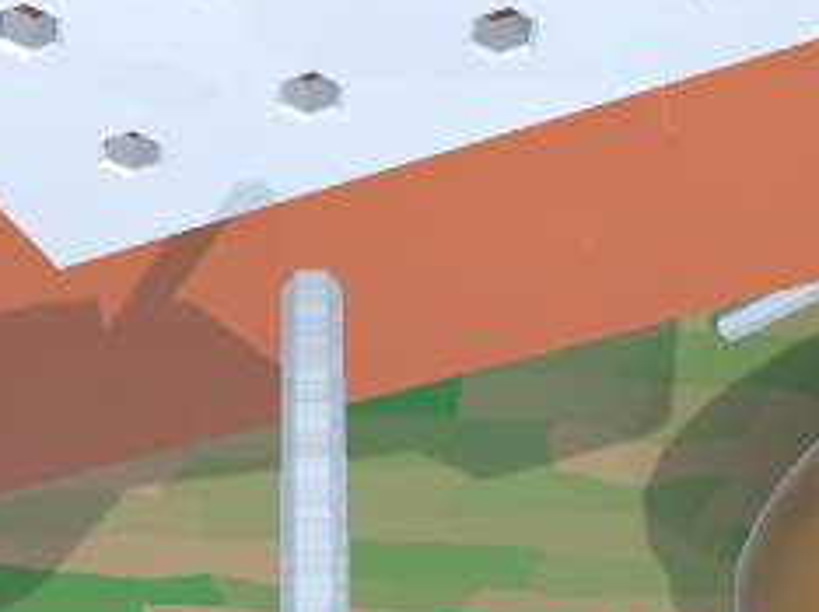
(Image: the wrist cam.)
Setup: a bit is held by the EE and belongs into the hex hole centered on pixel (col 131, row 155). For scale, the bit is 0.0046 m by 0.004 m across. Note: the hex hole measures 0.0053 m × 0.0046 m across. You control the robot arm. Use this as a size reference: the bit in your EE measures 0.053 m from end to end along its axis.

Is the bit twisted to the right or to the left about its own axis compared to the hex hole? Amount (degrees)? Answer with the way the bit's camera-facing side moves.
Right, 24 degrees
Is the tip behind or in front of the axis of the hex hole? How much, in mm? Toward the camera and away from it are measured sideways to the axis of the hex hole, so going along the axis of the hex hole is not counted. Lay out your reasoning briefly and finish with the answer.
Tip at [312, 284], hex hole at [131, 155]
Gap along the axis ≈ 18.4 mm
Pushed straight in, it lands at [313, 113]
Its miss has a component of 53.1 px toward the viewer
Scale that way ≈ 7.66 px/mm
Offset = 53.1 / 7.66 = 6.9 mm
So: In front, 6.9 mm
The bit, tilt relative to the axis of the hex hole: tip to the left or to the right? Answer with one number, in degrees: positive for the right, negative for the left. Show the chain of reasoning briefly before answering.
Tip at [312, 284]
20 mm back along its center line: [313, 512]
If it were straight, that would be at [310, 512]
The difference has a component of 3.4 px to the right
At about 14.24 px/mm, that's 3.4 / 14.24 = 0.2 mm
Its back end leans asin(0.2 / 20) = 1° that way, so its tip points to the left
So: -1
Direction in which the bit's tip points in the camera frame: [-0.03, -0.74, 0.67]
